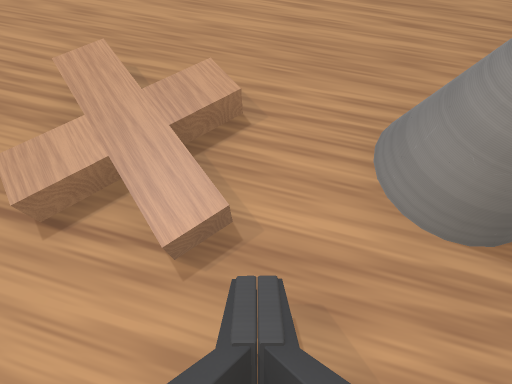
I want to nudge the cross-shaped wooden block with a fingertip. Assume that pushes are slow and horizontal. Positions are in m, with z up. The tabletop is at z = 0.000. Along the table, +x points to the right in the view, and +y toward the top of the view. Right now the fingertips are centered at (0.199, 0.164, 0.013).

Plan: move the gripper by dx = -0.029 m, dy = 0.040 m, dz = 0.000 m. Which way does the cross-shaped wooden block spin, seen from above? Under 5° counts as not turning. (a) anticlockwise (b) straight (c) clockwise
b
